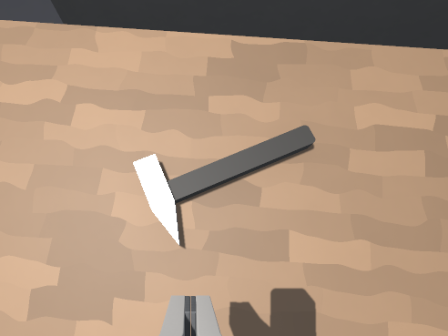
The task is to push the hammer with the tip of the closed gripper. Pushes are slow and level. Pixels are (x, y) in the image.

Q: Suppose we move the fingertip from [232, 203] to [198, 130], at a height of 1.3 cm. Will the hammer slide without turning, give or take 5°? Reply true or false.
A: false

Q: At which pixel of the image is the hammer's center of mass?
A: [167, 190]

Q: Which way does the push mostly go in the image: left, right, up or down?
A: up
